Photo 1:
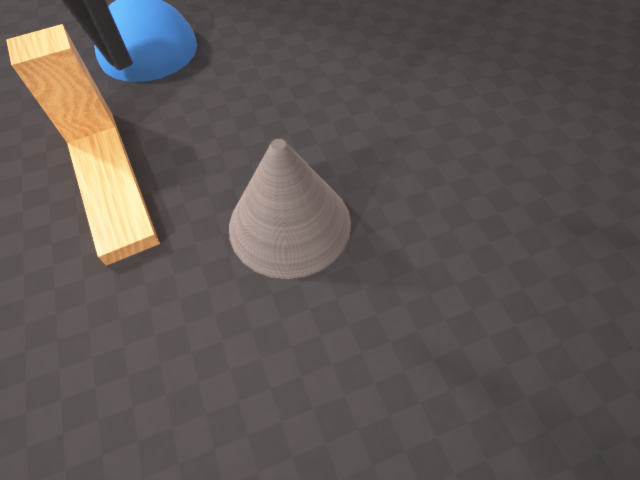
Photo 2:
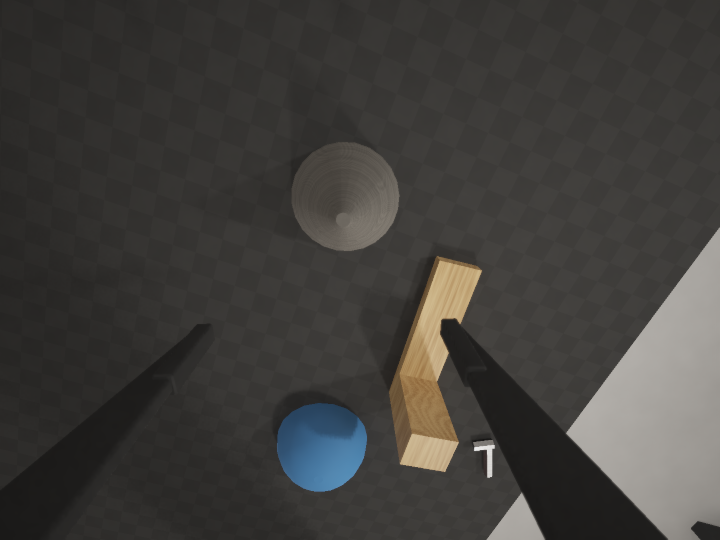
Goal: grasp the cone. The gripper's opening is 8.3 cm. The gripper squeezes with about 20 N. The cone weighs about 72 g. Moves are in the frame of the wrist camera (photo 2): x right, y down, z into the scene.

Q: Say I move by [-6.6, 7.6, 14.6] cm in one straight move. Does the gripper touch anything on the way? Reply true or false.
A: true

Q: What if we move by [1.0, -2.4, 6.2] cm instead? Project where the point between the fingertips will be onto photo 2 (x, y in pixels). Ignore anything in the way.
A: [356, 265]

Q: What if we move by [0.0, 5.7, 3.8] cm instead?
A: [335, 434]

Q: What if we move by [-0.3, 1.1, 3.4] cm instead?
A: [328, 338]

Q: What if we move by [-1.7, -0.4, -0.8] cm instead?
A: [276, 321]

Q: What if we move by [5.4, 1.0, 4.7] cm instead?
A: [443, 332]

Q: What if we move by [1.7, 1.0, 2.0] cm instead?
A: [371, 344]

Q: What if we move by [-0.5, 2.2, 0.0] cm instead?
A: [315, 387]

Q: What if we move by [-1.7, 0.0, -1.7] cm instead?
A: [270, 338]
